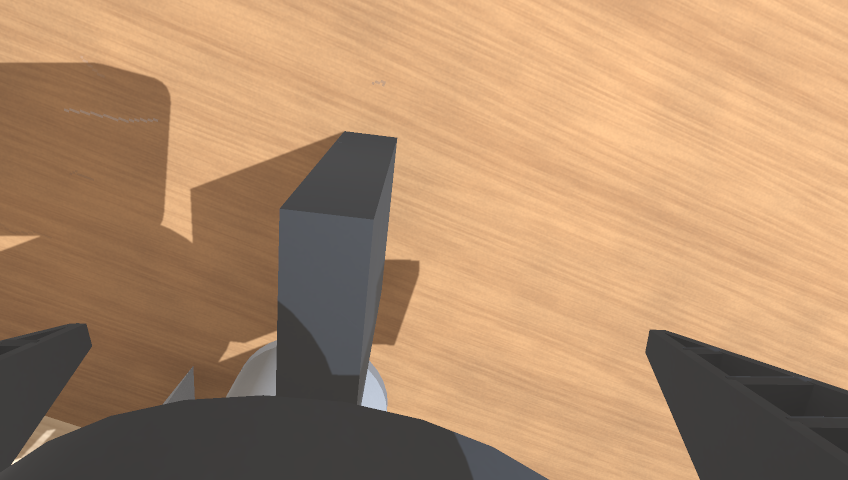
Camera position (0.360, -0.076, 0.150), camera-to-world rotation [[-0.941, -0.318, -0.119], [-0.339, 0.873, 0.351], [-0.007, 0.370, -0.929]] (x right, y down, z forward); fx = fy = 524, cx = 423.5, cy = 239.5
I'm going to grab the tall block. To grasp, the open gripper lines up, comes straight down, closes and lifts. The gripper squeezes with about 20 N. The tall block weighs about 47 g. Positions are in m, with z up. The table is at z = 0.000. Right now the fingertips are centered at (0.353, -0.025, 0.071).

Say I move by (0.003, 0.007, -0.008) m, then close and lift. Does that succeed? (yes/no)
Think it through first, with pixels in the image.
Open fingertips: (92, 337) and (599, 342)
Their height above the table: 0.063 m
Way in: clear.
The fingers overlap it by 0.007 m from their tips.
Width at the pads: 0.015 m
Once gripped, the pads press on it about 5° from head-on.
Weight: about 47 g
Center of mass: (347, 263), 0.003 m horizontally from the middle of where it's gripped
The pads can hold that.
Answer: yes
